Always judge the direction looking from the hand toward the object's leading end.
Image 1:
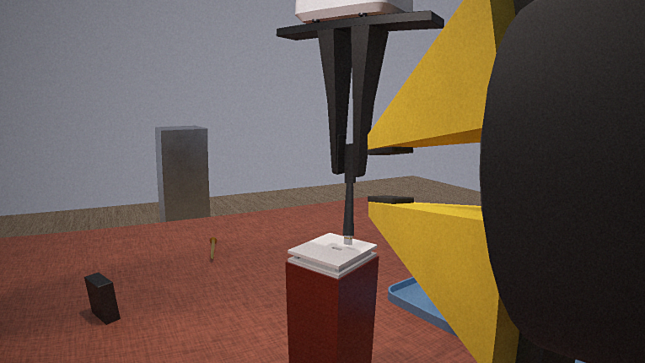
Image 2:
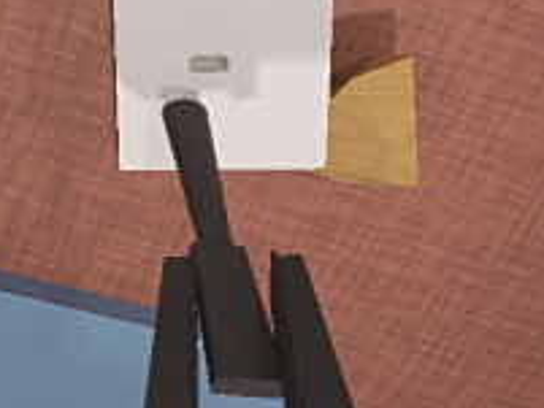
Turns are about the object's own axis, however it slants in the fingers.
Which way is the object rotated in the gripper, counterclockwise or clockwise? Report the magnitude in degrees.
18.1° clockwise

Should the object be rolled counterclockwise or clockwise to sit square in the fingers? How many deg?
18.1° counterclockwise
